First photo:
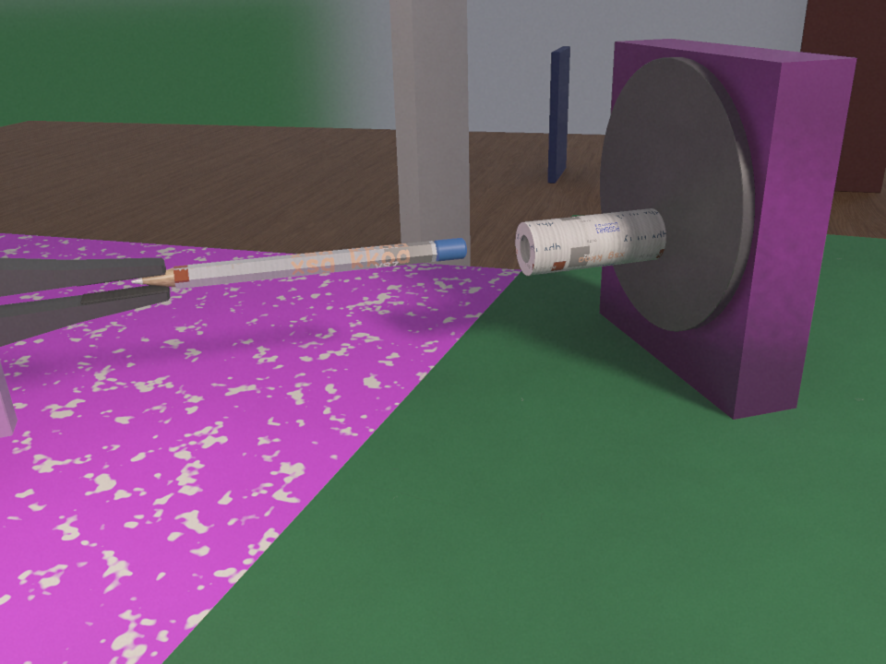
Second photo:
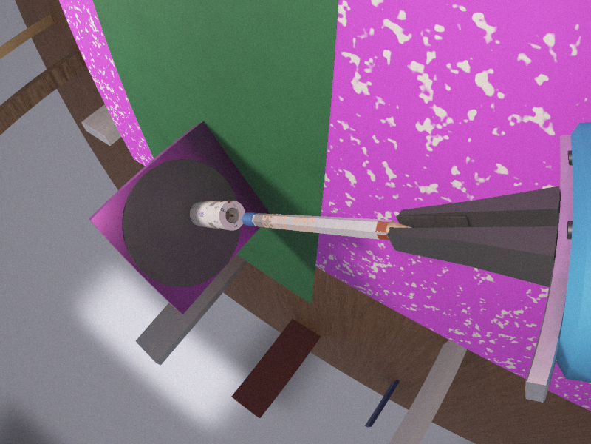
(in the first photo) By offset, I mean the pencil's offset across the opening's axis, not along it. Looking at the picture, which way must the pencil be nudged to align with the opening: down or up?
Down
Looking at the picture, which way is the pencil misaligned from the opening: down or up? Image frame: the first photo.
Up
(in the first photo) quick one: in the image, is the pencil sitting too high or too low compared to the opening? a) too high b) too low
a
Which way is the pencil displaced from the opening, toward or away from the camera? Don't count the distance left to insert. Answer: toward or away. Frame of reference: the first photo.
toward
